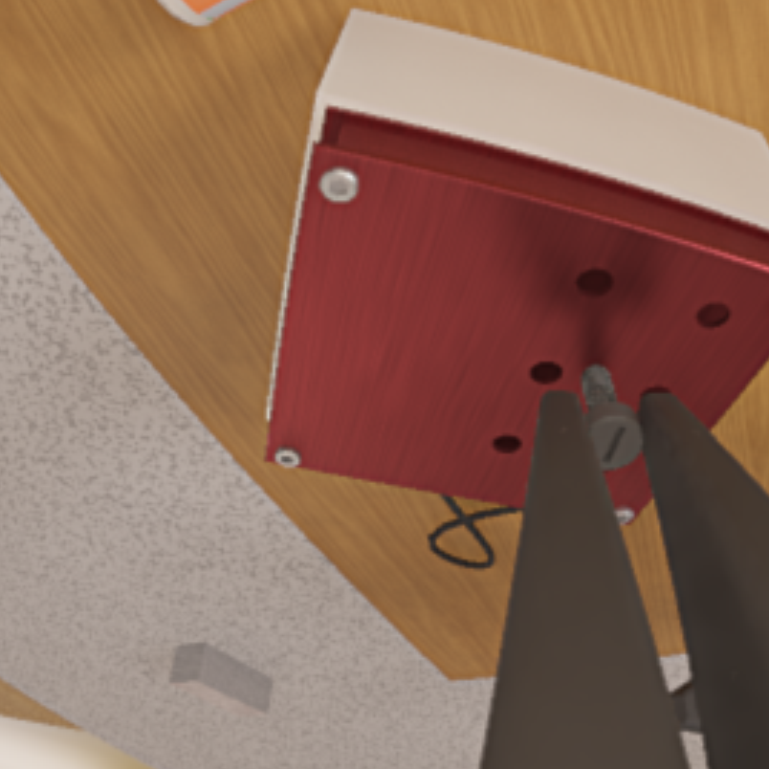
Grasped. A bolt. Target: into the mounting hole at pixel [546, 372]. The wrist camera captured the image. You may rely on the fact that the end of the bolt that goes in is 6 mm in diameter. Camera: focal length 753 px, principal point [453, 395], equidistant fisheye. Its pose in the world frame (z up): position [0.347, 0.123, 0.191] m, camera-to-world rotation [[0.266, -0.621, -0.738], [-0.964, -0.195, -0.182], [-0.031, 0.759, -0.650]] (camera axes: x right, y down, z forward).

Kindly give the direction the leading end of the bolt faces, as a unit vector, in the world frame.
[-0.30, -0.07, -0.95]
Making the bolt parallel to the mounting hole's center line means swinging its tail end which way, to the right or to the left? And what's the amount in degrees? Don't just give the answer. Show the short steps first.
Leading end at [594, 377]
20 mm back along its center line: [610, 435]
If it were straight, that would be at [604, 460]
The difference has a component of 7.5 px to the right
At about 5.58 px/mm, that's 7.5 / 5.58 = 1.3 mm
Its tail end leans asin(1.3 / 20) = 4° that way, so its leading end points to the left
=> 4° left
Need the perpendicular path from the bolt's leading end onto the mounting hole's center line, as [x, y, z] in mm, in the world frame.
[-2.5, 9.4, 0.0]
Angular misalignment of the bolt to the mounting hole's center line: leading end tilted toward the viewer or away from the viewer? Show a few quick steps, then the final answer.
If it were straight, the bolt would be seen about 49° from end-on
It's seen about 32° from end-on
Its tail end leans 49 - 32 = 17° toward the viewer, so its leading end points away from the viewer
=> Away
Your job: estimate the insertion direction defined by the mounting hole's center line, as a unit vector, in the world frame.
[0.00, 0.00, -1.00]
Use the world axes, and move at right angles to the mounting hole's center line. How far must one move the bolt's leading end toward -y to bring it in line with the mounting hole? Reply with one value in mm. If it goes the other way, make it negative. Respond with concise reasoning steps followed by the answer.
Move to the right ≈ -9.5 mm, along [0.44, -0.90, 0.00]
Move away from the viewer ≈ -1.8 mm, along [-0.90, -0.44, 0.00]
y: -9.5 × -0.9 + -1.8 × -0.44 = 9.3 mm
=> -9.3
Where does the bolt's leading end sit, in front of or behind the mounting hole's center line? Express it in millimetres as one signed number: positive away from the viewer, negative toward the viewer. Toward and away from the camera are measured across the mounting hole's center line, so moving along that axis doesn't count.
1.8
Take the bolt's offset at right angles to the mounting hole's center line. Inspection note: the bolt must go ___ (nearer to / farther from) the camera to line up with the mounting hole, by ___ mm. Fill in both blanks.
Nearer to, 1.8 mm
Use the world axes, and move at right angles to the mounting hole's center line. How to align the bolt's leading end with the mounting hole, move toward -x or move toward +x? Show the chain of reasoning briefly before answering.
Move to the right ≈ -9.5 mm, along [0.44, -0.90, 0.00]
Move away from the viewer ≈ -1.8 mm, along [-0.90, -0.44, 0.00]
x: -9.5 × 0.44 + -1.8 × -0.9 = -2.6 mm
=> -x
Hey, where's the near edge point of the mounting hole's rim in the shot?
[544, 361]
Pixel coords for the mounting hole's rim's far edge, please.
[547, 384]
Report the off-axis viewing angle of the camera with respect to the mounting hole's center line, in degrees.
48
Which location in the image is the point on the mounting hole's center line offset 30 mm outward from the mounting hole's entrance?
[554, 501]
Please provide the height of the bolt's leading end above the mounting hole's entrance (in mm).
1.0
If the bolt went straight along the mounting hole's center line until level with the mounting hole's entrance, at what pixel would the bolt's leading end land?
[594, 374]
